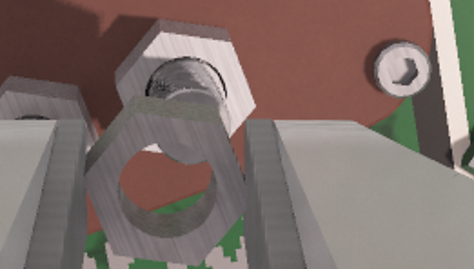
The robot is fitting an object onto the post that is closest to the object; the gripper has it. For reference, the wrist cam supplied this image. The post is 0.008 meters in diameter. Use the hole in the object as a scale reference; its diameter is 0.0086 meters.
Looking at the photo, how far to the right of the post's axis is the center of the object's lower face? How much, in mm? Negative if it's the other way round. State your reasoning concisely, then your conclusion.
Leading end at (164, 168), post at (191, 127)
Gap along the axis ≈ 13.0 mm
Pushed straight on, it lands at (159, 128)
Its miss has a component of 31.8 px to the left
Scale that way ≈ 10.27 px/mm
Offset = 31.8 / 10.27 = 3.1 mm
=> -3.1
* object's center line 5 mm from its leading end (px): (166, 184)
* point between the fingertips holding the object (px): (165, 177)
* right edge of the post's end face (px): (230, 121)
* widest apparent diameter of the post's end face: 79 px
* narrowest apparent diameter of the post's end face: 75 px
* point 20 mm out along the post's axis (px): (203, 191)
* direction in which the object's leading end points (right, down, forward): [-0.04, -0.21, 0.98]
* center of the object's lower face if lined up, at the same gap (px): (199, 166)
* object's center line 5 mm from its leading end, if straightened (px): (166, 185)
